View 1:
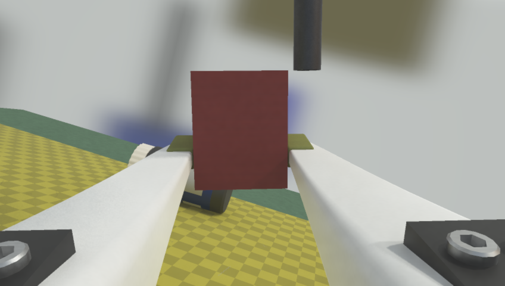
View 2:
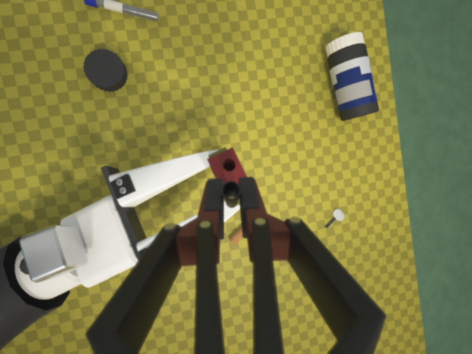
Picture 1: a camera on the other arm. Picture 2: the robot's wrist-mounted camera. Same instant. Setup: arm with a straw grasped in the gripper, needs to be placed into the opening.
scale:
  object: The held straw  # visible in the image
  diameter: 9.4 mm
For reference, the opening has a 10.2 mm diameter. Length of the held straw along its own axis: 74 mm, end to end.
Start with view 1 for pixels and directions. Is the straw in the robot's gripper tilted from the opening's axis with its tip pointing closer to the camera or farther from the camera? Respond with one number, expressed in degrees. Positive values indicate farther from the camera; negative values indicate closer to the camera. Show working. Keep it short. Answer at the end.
Tip at (307, 70)
20 mm back along its center line: (307, 8)
If it were straight, that would be at (307, 8)
The difference has a component of 0.0 px farther from the camera
At about 0.78 px/mm, that's 0.0 / 0.78 = 0.0 mm
Its back end leans asin(0.0 / 20) = 0° that way
So: 0
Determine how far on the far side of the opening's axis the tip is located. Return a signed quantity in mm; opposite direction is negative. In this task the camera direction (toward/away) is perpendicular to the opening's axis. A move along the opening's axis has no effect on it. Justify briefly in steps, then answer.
View 1: tip at (307, 70), opening at (228, 72)
View 2: tip at (231, 202), opening at (229, 164)
Let g be the gap along the axis, d the offset away from view 1's camera, and s the offset to the right in view 1
s ≈ 27.8 mm
In view 1 it looks 0.7 mm out along the axis: 1.0 g - 0.05 d = 0.7
In view 2 it looks 0.1 mm across the axis (right is positive): 0.95 d + 0.31 s = 0.1
Solving: g = 0.3 mm, d = -9.0 mm
So: -9.0
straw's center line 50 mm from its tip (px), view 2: (231, 195)
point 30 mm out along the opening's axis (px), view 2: (228, 155)
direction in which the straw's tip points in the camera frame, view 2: [-0.01, 0.17, 0.98]
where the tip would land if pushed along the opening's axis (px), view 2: (231, 202)
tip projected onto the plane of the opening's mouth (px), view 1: (307, 70)
